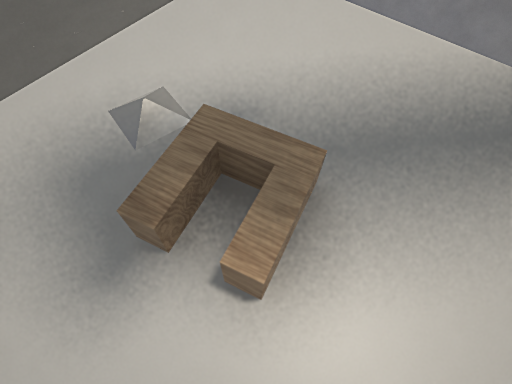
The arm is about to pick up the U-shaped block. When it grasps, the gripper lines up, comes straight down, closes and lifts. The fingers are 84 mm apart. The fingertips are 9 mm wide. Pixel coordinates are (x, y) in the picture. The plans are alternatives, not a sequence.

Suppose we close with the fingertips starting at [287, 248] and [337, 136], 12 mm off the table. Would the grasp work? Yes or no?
No

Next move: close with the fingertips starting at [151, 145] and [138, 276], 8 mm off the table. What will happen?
It slips out as the fingers close.

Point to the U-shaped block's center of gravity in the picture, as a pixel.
[234, 187]
